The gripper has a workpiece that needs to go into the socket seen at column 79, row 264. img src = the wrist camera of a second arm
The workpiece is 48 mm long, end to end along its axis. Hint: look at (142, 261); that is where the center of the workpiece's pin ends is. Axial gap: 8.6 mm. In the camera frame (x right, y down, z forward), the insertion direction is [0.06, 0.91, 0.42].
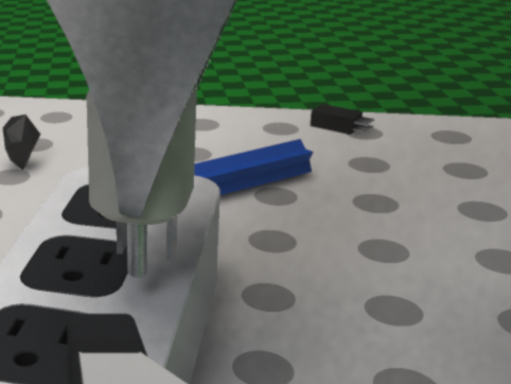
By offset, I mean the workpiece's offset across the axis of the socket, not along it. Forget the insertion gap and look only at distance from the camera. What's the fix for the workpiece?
Move it away from the camera.
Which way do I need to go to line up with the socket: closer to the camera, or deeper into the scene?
Deeper into the scene.
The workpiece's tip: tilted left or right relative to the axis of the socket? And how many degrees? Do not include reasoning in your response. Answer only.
0 deg
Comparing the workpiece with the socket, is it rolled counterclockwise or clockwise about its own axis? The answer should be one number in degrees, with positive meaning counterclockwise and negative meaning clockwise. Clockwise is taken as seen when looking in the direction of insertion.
0
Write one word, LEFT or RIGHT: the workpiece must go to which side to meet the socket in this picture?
LEFT
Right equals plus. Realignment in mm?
-16 mm
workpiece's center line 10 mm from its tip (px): (142, 226)
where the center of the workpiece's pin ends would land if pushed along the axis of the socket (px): (142, 291)
